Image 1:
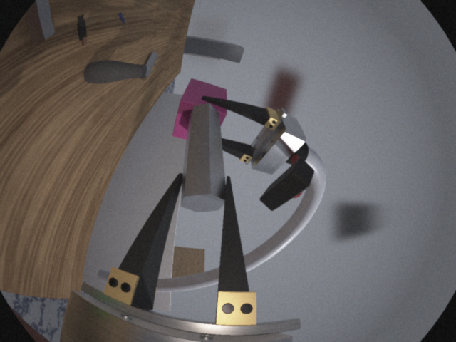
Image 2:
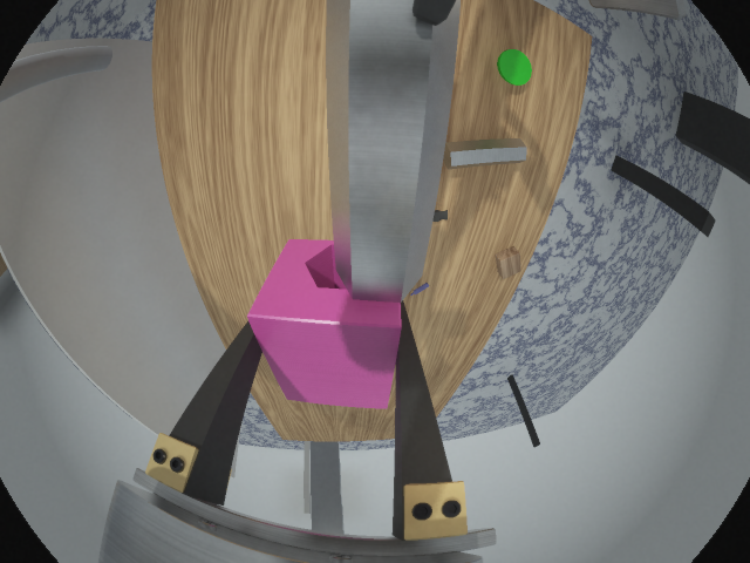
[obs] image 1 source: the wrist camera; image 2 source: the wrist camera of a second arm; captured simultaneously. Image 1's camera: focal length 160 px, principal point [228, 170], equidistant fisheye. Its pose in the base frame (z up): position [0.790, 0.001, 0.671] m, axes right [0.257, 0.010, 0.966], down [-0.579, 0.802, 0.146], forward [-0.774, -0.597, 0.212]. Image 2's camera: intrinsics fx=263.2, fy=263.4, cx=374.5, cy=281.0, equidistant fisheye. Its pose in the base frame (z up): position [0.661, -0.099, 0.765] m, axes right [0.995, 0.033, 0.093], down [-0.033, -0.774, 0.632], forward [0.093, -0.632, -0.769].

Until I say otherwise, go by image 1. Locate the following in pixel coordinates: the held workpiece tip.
[204, 115]
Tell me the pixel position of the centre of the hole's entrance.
[193, 121]
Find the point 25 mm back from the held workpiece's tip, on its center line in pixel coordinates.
[203, 127]
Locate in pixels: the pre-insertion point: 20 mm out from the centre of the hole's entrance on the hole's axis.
[190, 130]
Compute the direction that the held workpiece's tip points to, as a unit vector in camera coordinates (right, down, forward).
[-0.09, -0.82, 0.57]
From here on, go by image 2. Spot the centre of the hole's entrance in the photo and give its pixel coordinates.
[346, 264]
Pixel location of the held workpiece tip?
[378, 273]
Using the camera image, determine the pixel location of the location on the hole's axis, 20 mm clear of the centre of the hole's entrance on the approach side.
[344, 228]
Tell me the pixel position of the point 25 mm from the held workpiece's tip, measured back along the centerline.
[381, 225]
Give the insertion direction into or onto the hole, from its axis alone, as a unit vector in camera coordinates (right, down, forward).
[-0.03, 0.77, 0.63]
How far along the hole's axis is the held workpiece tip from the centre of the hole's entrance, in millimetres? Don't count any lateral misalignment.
4.2 mm
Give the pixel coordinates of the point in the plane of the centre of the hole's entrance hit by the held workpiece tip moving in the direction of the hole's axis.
[378, 280]
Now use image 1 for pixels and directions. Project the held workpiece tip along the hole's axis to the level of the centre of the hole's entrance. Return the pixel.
[204, 113]
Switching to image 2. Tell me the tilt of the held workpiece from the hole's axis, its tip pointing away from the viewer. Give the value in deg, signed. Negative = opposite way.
+5
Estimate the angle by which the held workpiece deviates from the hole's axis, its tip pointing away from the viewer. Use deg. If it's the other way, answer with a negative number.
+5
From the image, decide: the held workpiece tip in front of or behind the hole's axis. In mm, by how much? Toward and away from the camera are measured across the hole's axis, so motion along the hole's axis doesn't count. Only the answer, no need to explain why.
12.3 mm in front
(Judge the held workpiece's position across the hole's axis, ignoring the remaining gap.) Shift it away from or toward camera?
Away
